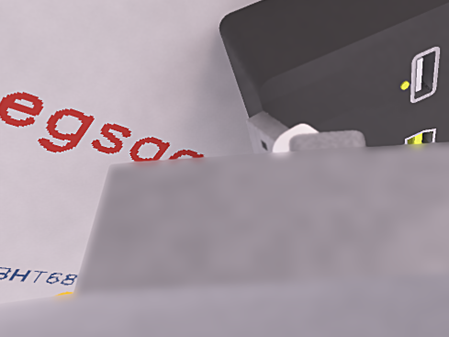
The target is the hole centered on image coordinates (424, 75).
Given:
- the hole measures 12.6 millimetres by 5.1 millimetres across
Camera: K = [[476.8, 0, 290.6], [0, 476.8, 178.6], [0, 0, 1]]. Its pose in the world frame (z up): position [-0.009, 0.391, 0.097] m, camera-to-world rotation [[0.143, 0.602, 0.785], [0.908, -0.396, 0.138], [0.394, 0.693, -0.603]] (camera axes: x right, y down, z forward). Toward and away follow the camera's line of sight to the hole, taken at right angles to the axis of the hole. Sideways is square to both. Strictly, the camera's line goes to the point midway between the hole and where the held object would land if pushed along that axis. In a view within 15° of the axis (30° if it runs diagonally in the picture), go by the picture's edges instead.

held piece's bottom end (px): (259,138)
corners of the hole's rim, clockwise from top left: (416,58), (435,49), (432,91), (414,99)
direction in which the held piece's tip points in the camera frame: [-0.60, -0.48, 0.63]
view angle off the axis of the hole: 53°
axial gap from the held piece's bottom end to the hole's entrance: 2.7 mm
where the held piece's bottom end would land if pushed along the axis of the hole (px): (255,129)
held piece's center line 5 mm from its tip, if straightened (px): (268,153)
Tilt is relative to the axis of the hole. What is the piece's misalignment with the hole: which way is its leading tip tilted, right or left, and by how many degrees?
Left, 17 degrees
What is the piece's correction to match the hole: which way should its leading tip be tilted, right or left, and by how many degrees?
Right, 17 degrees
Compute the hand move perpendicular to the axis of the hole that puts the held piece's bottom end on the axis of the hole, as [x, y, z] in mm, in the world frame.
[5.0, 41.6, 0.0]
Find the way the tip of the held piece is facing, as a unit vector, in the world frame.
[0.12, -0.27, -0.96]
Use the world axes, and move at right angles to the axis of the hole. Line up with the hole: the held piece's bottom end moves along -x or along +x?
+x
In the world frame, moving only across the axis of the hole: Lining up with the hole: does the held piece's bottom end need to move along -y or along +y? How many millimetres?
+y, 41.6 mm
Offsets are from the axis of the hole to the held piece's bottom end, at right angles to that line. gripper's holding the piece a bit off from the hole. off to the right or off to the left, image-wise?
to the left
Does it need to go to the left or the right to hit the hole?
right
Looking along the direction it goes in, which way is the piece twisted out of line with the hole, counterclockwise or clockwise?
It's twisted 7° clockwise out of line.
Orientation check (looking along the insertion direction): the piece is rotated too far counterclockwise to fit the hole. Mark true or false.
False
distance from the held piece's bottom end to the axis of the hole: 41.9 mm
